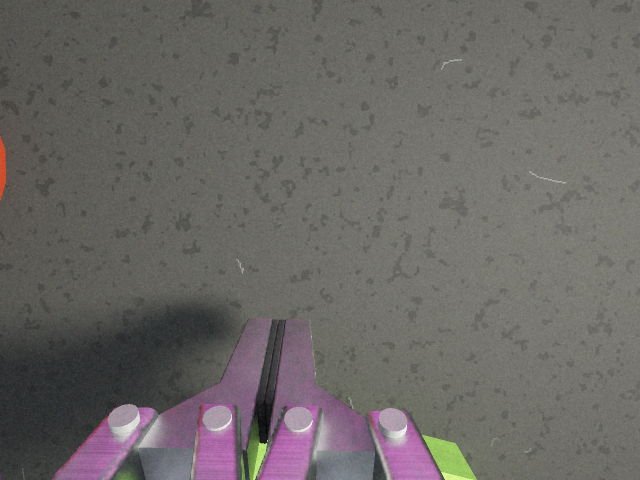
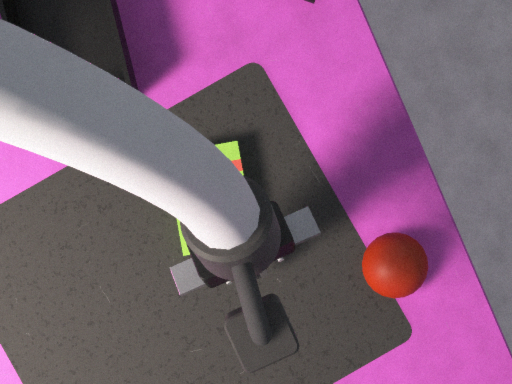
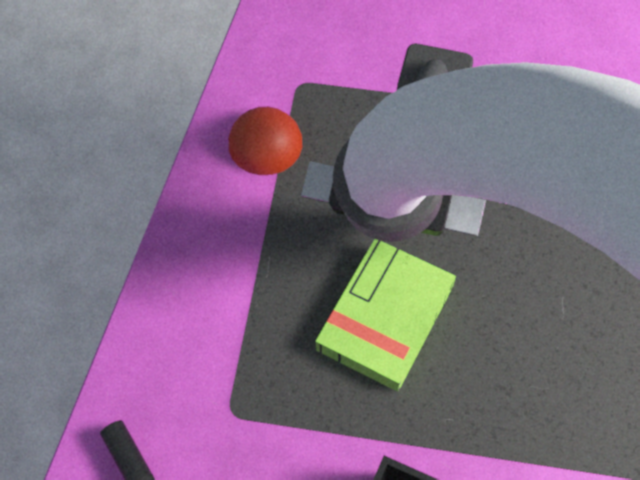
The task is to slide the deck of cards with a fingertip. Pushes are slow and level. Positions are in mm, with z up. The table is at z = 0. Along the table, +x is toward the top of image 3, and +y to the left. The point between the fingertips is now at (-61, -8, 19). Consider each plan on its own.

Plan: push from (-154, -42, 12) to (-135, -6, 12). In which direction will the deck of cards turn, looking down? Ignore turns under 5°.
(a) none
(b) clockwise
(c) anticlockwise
a

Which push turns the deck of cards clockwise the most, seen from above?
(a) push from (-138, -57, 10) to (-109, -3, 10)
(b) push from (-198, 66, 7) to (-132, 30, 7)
(b)
